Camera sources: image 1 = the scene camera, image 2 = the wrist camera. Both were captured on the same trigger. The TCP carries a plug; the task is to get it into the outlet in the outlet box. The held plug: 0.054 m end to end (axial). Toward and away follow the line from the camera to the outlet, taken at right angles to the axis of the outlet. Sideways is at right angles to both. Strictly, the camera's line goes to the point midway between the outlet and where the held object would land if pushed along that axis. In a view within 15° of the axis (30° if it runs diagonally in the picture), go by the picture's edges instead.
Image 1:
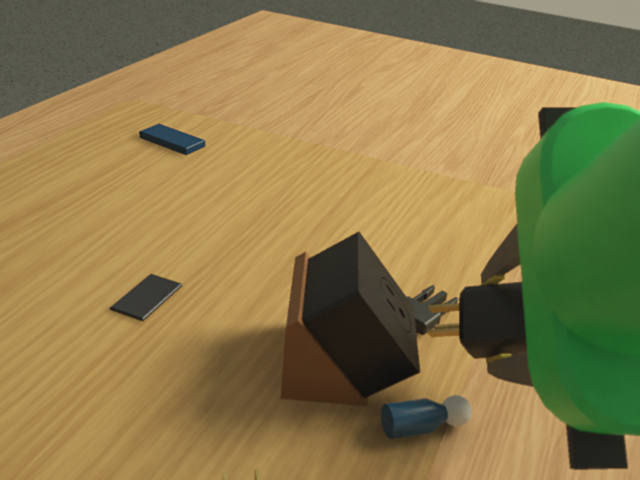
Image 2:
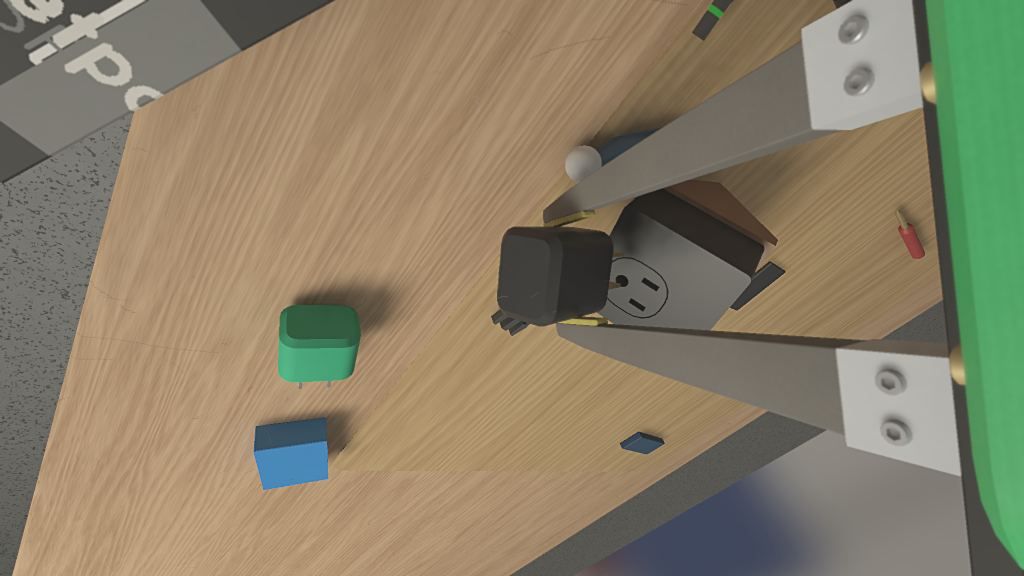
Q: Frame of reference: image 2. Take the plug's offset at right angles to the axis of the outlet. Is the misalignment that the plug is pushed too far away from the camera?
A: No

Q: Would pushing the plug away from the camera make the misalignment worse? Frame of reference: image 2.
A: No

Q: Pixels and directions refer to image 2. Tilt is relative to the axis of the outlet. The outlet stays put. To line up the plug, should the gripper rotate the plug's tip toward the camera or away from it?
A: Rotate the tip 13° toward the camera.

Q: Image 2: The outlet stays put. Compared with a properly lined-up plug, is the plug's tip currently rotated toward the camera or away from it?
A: The tip is rotated 13° away from the camera.

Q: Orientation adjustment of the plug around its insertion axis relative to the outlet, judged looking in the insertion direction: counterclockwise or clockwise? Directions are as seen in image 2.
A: clockwise

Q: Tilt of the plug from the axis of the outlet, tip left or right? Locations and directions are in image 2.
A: right

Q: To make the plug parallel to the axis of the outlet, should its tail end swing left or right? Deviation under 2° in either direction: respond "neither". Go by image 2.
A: right
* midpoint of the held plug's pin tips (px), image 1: [432, 325]
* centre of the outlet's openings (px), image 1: [395, 304]
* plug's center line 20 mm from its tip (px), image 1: [472, 322]
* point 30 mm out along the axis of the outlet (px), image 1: [449, 278]
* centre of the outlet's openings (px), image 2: [633, 288]
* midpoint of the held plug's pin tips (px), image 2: [604, 266]
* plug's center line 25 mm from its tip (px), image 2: [571, 270]
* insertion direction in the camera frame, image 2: [0.55, -0.45, 0.71]
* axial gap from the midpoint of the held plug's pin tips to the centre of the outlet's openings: 11.9 mm
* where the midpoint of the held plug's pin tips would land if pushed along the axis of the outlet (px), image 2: [616, 255]
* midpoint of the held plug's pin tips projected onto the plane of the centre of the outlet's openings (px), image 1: [410, 335]

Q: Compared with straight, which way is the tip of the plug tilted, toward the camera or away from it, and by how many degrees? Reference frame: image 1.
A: Away from the camera, 4°

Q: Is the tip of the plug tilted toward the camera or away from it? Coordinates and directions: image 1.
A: away
